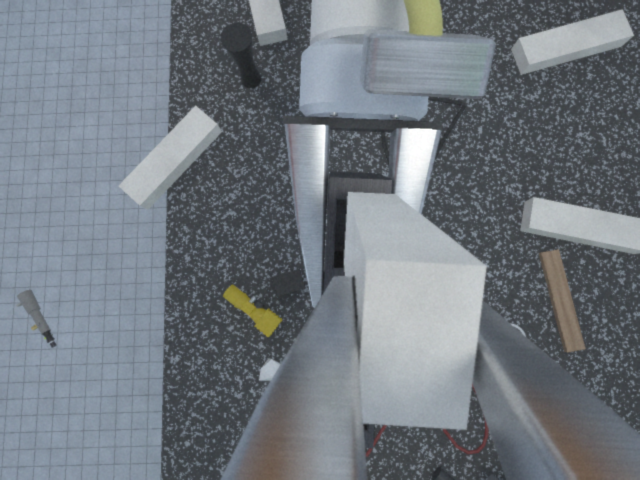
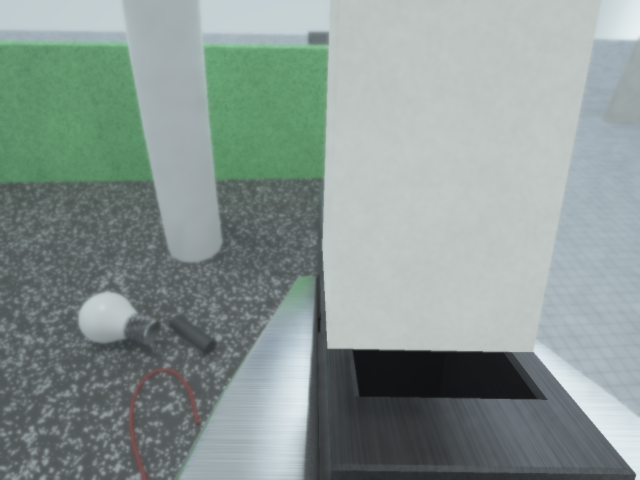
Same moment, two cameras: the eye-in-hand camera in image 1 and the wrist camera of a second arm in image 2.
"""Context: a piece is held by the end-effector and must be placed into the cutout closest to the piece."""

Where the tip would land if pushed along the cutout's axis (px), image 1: [367, 225]
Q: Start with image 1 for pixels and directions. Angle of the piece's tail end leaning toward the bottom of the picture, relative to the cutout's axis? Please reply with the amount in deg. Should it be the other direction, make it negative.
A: +1.1
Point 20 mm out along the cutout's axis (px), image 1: [359, 242]
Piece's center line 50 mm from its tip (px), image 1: [378, 249]
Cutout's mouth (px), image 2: [418, 324]
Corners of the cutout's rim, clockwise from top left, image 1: [336, 200], [383, 202], [378, 270], [333, 268]
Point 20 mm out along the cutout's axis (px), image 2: [429, 223]
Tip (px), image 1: [369, 228]
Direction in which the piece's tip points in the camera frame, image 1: [0.04, -0.19, 0.98]
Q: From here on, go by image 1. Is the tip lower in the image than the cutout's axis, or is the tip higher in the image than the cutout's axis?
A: Higher
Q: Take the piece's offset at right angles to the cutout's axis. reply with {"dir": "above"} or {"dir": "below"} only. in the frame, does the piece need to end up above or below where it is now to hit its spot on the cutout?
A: {"dir": "below"}
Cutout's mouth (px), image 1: [357, 235]
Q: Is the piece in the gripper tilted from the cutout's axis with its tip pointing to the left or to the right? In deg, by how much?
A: Right, 0.1°
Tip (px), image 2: [400, 285]
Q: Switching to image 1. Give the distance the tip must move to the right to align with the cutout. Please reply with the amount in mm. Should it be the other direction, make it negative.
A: -6
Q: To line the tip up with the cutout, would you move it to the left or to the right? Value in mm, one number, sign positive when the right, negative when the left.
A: -6
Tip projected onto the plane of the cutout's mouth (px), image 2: [395, 341]
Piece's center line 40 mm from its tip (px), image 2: [424, 25]
